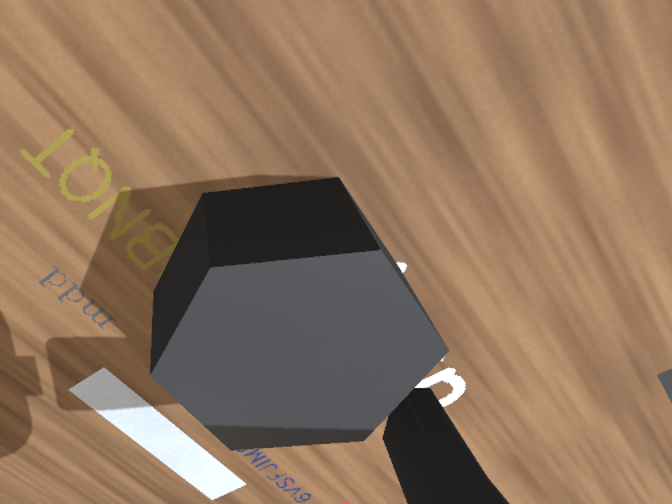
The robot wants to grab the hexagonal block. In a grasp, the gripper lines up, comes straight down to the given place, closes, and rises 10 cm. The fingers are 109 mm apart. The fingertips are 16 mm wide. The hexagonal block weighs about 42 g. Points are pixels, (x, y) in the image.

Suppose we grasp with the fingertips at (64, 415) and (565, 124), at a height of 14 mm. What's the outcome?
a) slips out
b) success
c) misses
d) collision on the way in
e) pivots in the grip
b
